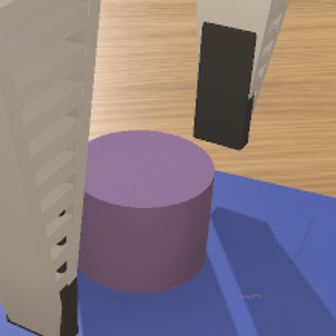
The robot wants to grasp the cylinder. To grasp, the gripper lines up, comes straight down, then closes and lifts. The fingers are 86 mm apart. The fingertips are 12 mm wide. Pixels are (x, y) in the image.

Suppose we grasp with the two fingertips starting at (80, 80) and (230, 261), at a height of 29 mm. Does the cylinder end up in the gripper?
No
